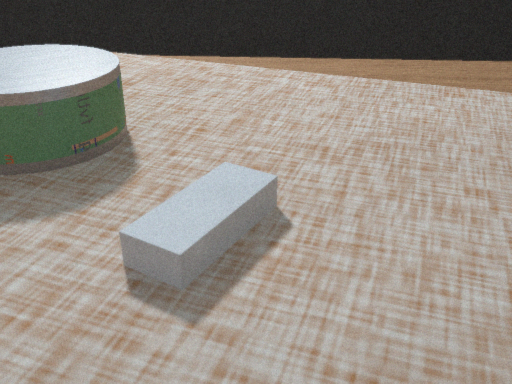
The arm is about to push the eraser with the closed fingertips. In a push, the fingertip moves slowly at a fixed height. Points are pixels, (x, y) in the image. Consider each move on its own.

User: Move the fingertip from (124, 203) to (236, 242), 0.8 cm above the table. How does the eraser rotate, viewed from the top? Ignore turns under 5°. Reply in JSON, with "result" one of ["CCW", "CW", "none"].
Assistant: {"result": "CCW"}

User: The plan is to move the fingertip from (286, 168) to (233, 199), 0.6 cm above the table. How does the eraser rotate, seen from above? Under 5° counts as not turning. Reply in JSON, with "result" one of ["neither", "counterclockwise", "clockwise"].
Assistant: {"result": "neither"}
